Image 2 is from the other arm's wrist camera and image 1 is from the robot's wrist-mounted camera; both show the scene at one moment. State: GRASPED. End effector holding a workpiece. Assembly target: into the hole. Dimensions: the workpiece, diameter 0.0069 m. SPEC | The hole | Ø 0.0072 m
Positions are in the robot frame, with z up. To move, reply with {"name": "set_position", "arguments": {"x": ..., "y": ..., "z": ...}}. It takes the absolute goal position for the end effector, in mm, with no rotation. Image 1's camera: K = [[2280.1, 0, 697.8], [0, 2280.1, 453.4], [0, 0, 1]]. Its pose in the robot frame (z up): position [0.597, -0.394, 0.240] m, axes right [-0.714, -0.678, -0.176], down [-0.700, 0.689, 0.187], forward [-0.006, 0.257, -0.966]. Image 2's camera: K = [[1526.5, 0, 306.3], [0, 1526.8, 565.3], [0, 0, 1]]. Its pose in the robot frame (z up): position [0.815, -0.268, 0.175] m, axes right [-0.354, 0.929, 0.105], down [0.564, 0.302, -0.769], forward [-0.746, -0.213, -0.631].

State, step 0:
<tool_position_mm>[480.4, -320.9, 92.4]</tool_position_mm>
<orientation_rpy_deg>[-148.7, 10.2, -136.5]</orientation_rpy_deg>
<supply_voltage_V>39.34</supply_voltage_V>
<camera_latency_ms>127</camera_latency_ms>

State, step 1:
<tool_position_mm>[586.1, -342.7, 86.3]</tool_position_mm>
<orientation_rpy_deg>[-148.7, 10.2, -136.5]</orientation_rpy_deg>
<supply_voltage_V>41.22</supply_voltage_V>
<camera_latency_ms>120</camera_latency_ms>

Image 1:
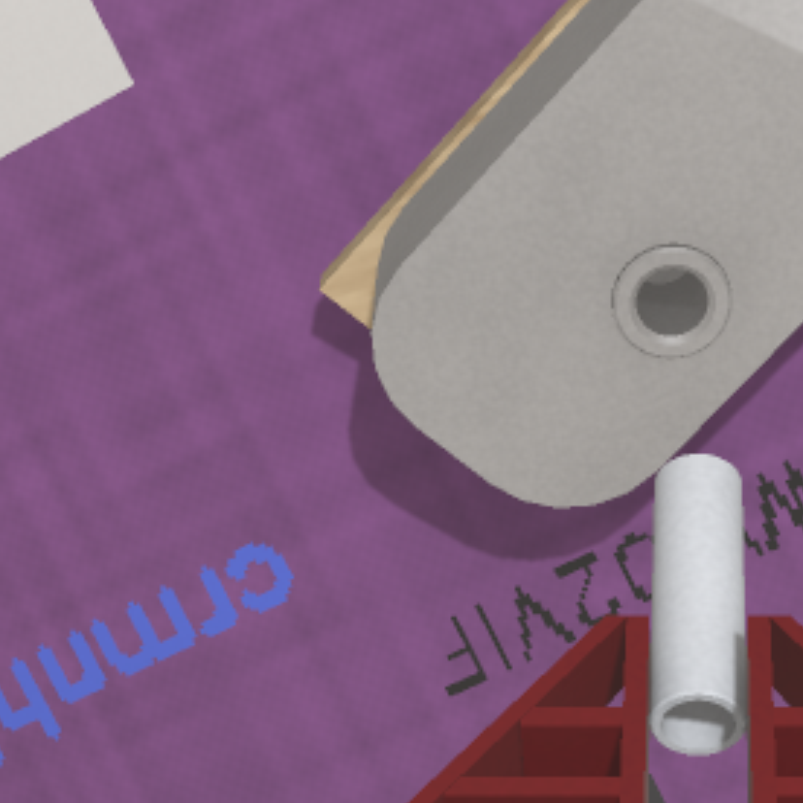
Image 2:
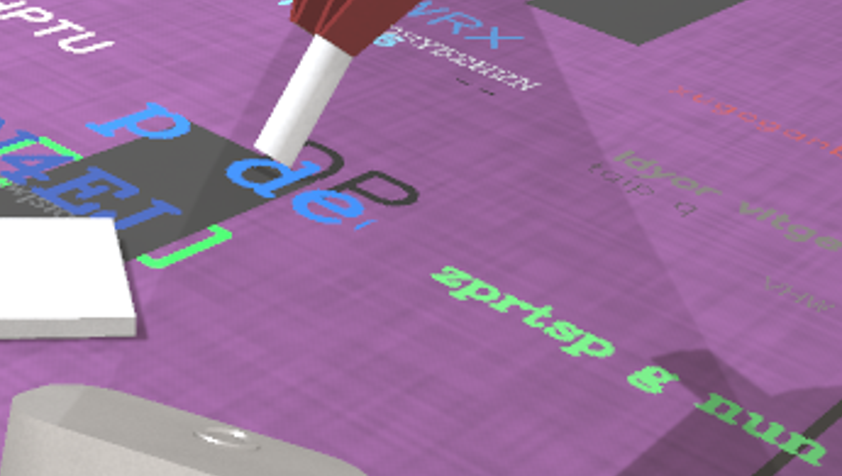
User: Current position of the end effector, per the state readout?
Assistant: [586.1, -342.7, 86.3]

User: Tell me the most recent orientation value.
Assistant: [-148.7, 10.2, -136.5]

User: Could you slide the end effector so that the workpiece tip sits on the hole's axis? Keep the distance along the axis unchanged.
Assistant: {"name": "set_position", "arguments": {"x": 582.2, "y": -341.2, "z": 84.8}}

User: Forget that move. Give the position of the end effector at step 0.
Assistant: [480.4, -320.9, 92.4]
